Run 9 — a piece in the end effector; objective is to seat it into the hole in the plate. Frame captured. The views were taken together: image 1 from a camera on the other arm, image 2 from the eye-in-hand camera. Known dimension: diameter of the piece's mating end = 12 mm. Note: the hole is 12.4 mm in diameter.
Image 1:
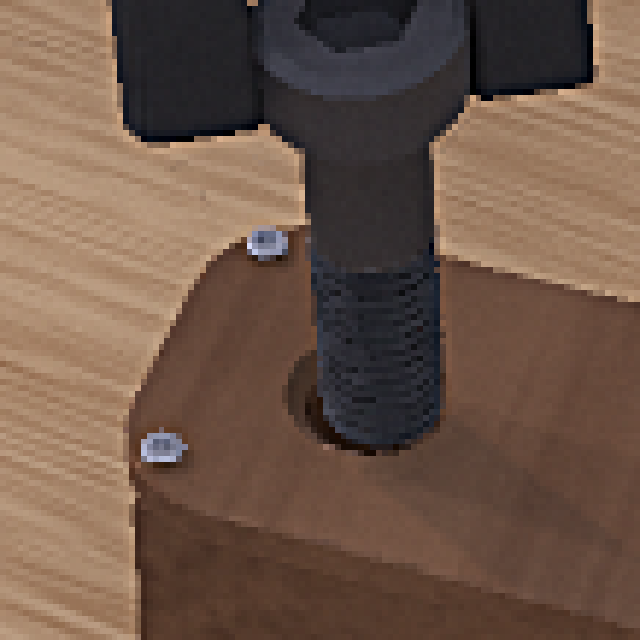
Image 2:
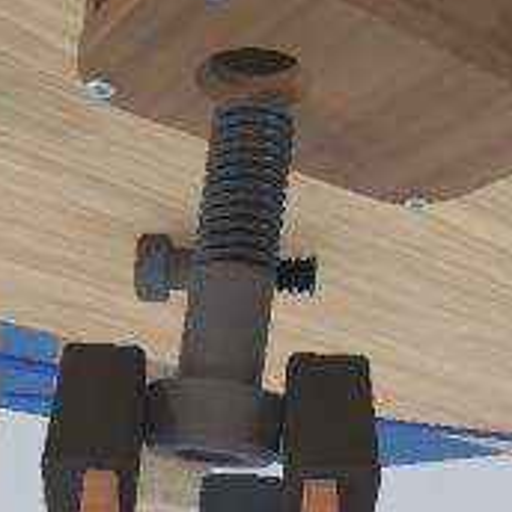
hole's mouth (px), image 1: (368, 394)
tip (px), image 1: (383, 403)
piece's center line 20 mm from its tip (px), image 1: (373, 255)
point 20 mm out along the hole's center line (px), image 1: (371, 243)
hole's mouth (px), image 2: (253, 80)
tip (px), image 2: (254, 118)
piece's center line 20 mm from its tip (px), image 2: (236, 252)
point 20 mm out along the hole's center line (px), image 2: (245, 218)
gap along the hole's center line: 3.2 mm
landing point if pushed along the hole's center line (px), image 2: (255, 97)
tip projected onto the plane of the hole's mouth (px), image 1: (383, 426)

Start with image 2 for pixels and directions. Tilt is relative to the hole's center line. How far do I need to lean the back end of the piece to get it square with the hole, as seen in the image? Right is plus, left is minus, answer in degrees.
3.8°

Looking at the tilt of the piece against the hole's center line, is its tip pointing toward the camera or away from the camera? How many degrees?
toward, 0.6 deg

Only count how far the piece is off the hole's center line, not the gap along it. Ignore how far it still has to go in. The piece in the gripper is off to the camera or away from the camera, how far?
Away from the camera, 4.5 mm.
